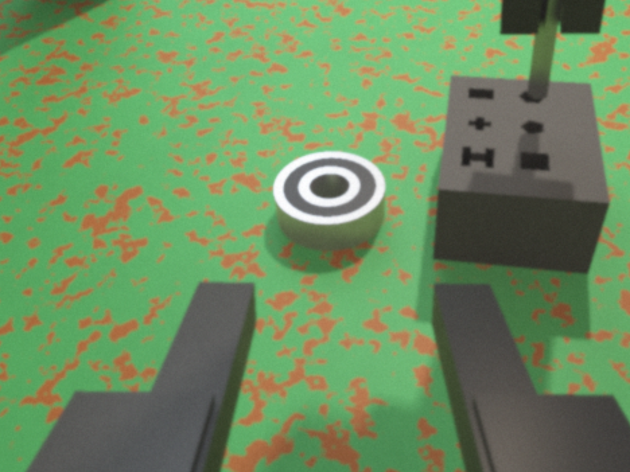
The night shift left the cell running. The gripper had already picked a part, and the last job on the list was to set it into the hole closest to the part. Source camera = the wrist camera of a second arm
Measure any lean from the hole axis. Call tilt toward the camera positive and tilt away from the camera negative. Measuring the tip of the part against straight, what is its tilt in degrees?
-3°
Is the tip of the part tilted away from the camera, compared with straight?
Yes
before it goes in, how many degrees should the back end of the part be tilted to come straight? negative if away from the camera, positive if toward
-3°
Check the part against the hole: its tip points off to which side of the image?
Right
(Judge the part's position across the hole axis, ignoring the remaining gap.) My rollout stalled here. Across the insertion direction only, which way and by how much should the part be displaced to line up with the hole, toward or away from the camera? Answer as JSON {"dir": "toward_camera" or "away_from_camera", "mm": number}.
{"dir": "toward_camera", "mm": 3.9}
